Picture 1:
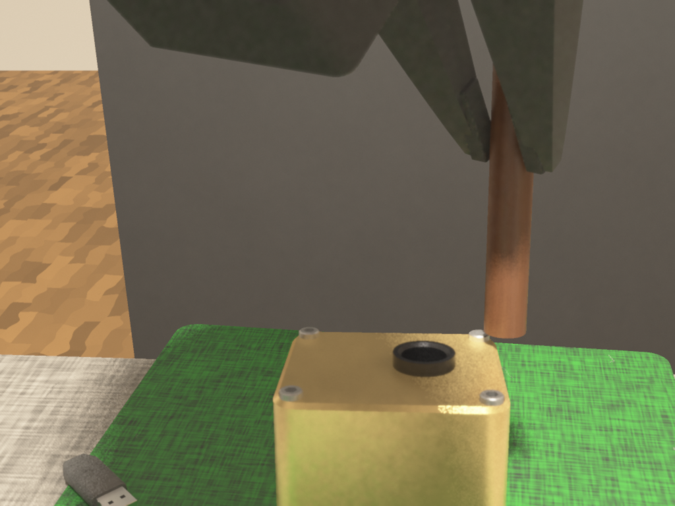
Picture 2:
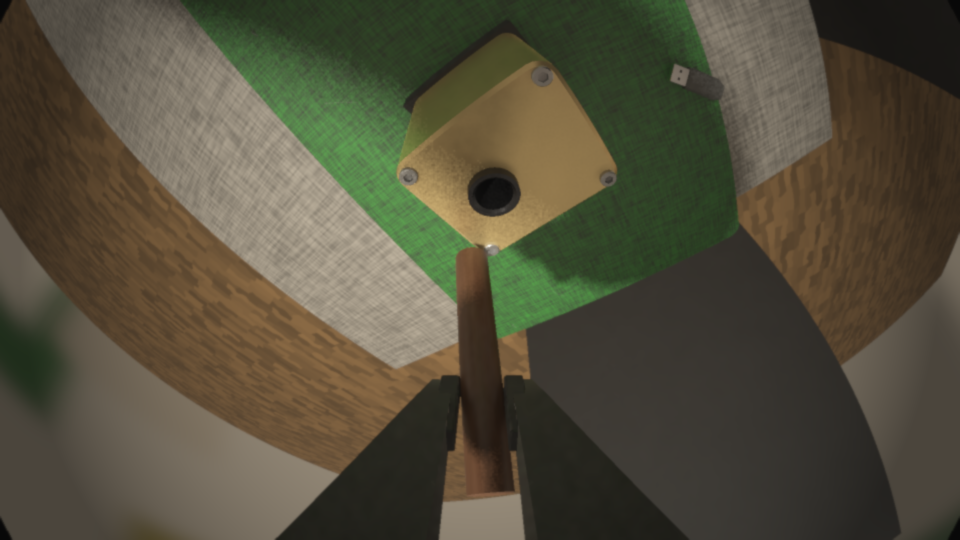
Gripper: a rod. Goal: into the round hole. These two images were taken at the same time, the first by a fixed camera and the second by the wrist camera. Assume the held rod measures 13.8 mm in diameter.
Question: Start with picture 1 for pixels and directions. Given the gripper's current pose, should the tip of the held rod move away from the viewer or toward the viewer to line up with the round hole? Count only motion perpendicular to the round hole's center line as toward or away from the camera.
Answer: toward
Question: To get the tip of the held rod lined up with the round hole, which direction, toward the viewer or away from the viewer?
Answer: toward
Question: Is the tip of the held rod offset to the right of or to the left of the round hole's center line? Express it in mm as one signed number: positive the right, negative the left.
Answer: 25.4
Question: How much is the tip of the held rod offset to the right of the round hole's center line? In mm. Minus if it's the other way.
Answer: 25.4
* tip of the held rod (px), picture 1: (504, 330)
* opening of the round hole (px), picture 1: (423, 351)
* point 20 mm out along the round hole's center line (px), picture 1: (424, 290)
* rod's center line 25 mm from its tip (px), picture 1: (507, 257)
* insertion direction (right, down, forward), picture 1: [0.01, 0.96, 0.27]
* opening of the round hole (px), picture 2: (494, 196)
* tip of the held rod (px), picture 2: (471, 258)
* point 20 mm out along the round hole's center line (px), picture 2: (501, 231)
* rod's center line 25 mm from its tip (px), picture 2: (475, 306)
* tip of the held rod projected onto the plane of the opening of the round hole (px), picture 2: (471, 258)
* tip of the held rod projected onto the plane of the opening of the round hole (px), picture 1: (504, 331)
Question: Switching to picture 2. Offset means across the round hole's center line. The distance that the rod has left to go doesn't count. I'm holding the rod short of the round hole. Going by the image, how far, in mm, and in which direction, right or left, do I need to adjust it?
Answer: 11.9 mm, right
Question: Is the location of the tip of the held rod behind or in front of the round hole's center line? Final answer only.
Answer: behind
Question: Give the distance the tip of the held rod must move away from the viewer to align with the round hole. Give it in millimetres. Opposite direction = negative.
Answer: -30.8
